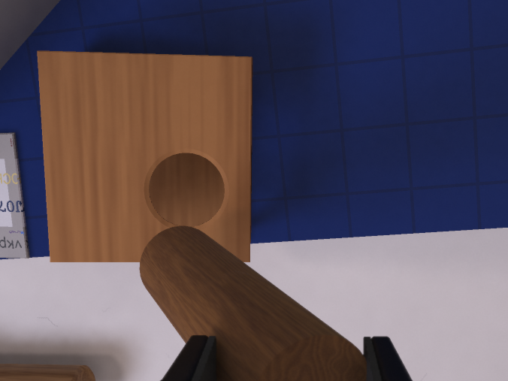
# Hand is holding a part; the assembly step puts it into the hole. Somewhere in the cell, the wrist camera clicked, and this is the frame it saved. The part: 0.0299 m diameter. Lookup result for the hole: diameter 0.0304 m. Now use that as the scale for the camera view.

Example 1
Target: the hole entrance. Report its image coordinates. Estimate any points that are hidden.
x=186, y=190
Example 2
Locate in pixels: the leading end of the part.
x=179, y=264
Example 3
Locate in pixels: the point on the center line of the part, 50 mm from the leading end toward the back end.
x=223, y=309
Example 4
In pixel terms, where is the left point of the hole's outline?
x=148, y=191
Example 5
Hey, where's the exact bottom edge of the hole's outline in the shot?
x=188, y=227
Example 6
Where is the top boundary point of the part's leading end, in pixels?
x=178, y=226
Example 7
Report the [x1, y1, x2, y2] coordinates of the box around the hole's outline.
[148, 153, 224, 227]
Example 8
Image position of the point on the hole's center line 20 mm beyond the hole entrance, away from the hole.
x=182, y=199
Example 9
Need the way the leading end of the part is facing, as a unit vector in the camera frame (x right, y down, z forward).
[-0.43, -0.21, 0.88]
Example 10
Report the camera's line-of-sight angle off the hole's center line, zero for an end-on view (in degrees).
11 deg
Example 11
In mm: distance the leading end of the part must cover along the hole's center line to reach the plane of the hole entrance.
Can't tell exactly from nearly end-on: about 10 to 36 mm. A side view would help.
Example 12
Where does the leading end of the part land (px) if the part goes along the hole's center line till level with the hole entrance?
x=185, y=248
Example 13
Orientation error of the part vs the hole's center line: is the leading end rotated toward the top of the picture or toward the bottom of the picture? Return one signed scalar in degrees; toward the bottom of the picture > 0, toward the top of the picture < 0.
-1
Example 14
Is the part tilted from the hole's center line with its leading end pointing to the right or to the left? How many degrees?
left, 21 deg
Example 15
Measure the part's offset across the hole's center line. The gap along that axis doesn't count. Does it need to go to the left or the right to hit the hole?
right
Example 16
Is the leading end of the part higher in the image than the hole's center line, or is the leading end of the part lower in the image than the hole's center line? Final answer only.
lower
